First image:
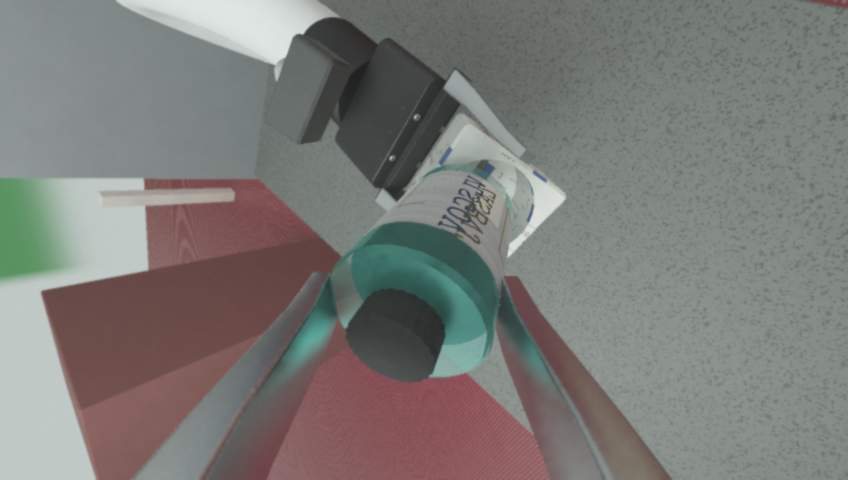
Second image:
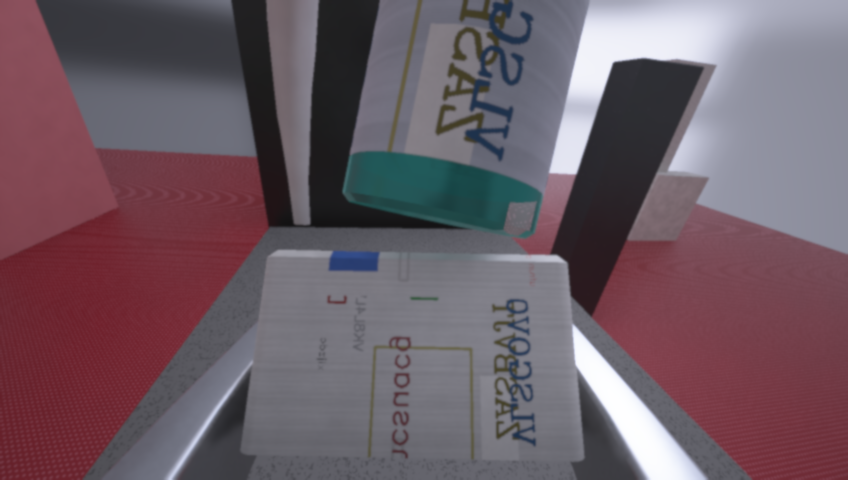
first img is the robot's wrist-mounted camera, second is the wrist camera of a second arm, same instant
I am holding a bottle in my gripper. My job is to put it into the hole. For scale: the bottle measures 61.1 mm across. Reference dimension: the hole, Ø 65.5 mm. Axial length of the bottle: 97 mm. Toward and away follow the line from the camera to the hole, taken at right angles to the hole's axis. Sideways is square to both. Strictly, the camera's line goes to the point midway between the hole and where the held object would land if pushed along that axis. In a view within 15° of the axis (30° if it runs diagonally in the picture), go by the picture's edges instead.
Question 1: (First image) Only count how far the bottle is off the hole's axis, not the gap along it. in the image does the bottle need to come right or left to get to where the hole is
right
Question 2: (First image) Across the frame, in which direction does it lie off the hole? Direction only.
left
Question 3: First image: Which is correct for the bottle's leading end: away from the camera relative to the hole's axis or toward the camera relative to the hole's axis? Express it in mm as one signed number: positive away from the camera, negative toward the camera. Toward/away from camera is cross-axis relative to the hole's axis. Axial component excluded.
-9.8
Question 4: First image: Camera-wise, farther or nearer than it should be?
Nearer
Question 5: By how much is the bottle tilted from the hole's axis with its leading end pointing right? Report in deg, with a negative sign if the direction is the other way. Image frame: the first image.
18.0
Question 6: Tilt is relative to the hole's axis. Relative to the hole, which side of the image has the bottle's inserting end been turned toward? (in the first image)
Right
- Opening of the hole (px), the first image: [482, 210]
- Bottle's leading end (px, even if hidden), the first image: [459, 214]
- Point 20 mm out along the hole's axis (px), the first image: [488, 225]
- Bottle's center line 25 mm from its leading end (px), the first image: [448, 236]
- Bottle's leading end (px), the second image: [436, 220]
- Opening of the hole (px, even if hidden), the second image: [419, 270]
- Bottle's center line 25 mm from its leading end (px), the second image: [452, 144]
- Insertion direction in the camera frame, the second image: [-0.02, 0.98, -0.21]
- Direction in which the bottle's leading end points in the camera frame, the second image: [-0.21, 0.98, 0.05]
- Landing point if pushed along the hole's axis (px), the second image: [435, 264]
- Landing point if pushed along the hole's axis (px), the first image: [456, 204]
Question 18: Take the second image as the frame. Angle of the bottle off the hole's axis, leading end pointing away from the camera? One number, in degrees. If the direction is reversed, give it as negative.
15.4
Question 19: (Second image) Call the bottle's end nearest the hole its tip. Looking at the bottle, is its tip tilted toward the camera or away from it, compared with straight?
away
